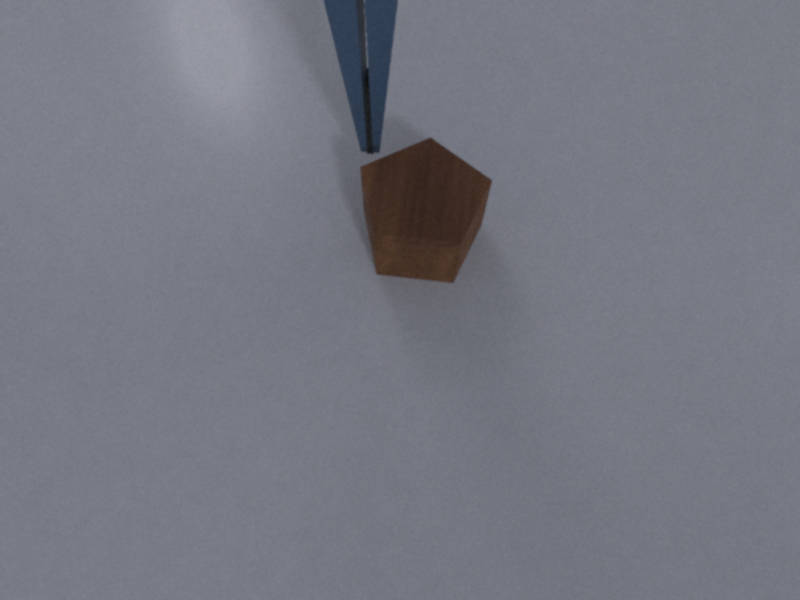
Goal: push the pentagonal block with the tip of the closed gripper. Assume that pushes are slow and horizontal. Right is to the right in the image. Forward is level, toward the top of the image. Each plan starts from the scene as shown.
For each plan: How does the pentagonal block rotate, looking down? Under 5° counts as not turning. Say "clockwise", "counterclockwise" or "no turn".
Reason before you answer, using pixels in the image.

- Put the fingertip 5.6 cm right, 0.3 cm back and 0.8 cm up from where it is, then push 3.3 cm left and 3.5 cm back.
Center of mass: (421, 213)
Path: (533, 137) to (441, 220)
Looking along the push, its line passes 1.0 cm left of the center of mass.
Pushing on the left turns it clockwise.
Answer: clockwise

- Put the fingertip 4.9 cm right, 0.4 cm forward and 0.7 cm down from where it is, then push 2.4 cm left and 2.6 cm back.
Center of mass: (421, 213)
Path: (503, 150) to (440, 207)
The line of the push goes through the center of mass.
That leaves almost no lever to turn it.
Answer: no turn

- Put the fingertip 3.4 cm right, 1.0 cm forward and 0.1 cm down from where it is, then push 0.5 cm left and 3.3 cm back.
Center of mass: (421, 213)
Path: (463, 126) to (454, 199)
Looking along the push, its line passes 1.0 cm left of the center of mass.
Pushing on the left turns it clockwise.
Answer: clockwise

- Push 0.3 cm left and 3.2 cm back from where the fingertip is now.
Center of mass: (421, 213)
Path: (371, 144) to (361, 218)
Looking along the push, its line passes 2.0 cm right of the center of mass.
Pushing on the right turns it counterclockwise.
Answer: counterclockwise

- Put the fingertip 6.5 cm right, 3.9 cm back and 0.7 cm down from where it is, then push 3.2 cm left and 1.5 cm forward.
Center of mass: (421, 213)
Path: (561, 245) to (465, 209)
Looking along the push, its line passes 1.3 cm right of the center of mass.
Pushing on the right turns it counterclockwise.
Answer: counterclockwise

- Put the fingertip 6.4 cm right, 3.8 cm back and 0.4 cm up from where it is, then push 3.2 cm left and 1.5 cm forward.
Center of mass: (421, 213)
Path: (567, 226) to (464, 189)
Looking along the push, its line passes 1.3 cm right of the center of mass.
Pushing on the right turns it counterclockwise.
Answer: counterclockwise

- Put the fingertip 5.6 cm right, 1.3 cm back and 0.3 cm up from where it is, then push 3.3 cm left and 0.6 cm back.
Center of mass: (421, 213)
Path: (533, 168) to (437, 182)
Looking along the push, its line passes 1.0 cm right of the center of mass.
Pushing on the right turns it counterclockwise.
Answer: counterclockwise

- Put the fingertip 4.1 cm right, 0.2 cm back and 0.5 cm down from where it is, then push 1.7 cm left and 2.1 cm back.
Center of mass: (421, 213)
Path: (484, 158) to (441, 205)
Looking along the push, its line passes 0.1 cm left of the center of mass.
That leaves almost no lever to turn it.
Answer: no turn
